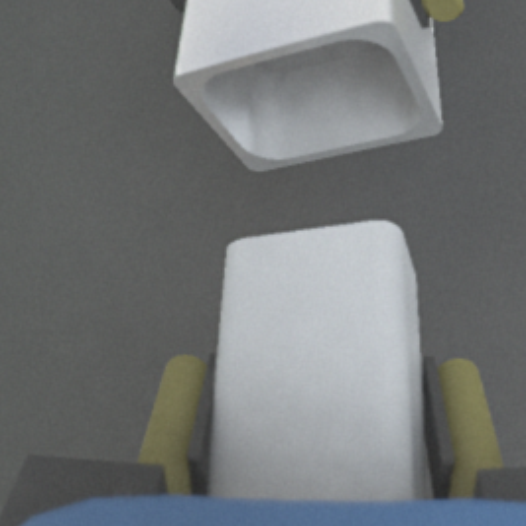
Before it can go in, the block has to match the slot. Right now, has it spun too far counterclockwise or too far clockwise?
clockwise
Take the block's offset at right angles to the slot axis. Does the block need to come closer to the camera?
Yes.
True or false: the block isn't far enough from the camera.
False
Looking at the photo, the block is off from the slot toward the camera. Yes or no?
No
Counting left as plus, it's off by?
-2 mm
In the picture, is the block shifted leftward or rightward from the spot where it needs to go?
It's shifted rightward.
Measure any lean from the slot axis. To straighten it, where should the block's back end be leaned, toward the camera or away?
It should be leaned away from the camera.
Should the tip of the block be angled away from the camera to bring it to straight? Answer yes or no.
no
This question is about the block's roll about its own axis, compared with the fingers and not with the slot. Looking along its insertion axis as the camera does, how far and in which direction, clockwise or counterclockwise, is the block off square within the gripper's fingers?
It's 15° counterclockwise off square in the fingers.
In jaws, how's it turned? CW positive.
-15°
